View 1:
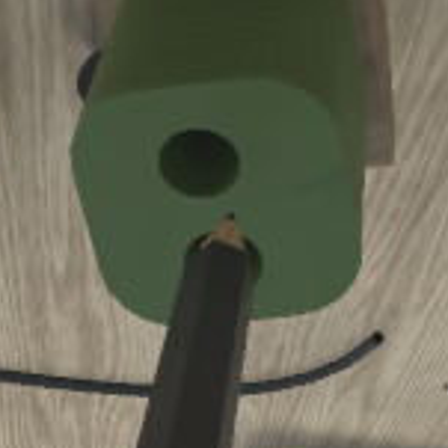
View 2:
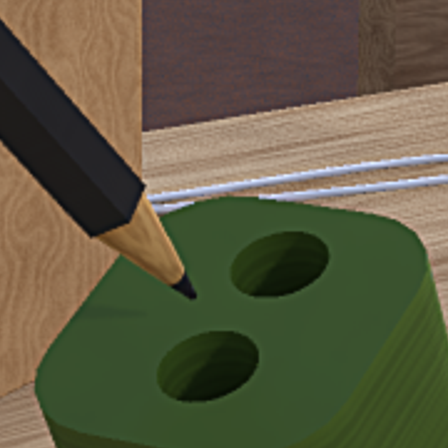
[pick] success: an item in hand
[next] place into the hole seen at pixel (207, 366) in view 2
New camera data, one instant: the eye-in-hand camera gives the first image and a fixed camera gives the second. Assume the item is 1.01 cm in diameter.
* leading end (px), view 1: (231, 216)
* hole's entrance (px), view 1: (199, 163)
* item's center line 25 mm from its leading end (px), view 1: (217, 286)
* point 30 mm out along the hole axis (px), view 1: (168, 310)
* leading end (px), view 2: (193, 296)
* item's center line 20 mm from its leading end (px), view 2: (113, 207)
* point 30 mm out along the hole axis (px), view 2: (143, 171)
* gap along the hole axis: 4.6 mm
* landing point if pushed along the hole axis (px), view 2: (202, 325)
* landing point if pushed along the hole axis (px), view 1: (234, 195)
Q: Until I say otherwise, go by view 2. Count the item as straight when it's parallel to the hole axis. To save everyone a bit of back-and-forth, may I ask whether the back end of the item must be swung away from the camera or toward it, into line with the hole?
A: Away
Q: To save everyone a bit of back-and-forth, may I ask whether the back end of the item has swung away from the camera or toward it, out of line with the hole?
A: Toward
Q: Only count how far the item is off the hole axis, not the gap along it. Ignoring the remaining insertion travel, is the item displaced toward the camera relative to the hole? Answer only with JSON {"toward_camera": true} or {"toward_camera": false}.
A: {"toward_camera": false}
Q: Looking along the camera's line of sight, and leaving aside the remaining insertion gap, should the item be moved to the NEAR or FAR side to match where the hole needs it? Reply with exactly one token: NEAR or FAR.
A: NEAR
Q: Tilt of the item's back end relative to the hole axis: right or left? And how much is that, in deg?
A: 16.3 deg left
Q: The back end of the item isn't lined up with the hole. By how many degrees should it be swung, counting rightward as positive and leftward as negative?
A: +16.3°
